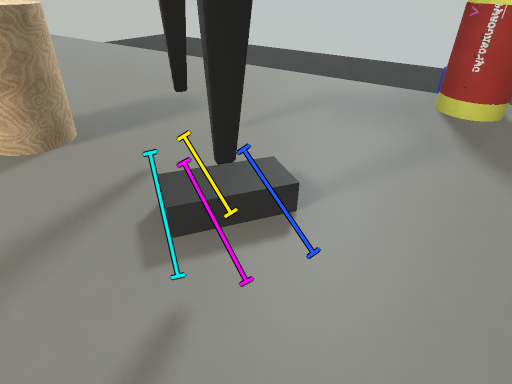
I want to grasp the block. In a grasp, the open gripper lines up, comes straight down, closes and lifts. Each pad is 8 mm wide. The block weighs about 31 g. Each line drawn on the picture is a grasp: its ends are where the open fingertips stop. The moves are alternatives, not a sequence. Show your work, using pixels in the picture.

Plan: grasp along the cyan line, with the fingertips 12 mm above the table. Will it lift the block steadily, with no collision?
Open fingertips: [150, 152] and [178, 276]
Way in: clear.
The fingers overlap it by 6 mm from their tips.
Width at the pads: 30 mm
Once gripped, the pads press on it head-on.
Weight: about 31 g
Center of mass: [227, 192], 31 mm horizontally from the middle of where it's gripped
The pads can hold that.
Answer: Yes.

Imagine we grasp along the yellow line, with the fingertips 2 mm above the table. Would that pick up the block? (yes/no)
Open fingertips: [183, 136] and [230, 212]
Way in: a finger hits the block at [224, 188].
Answer: no
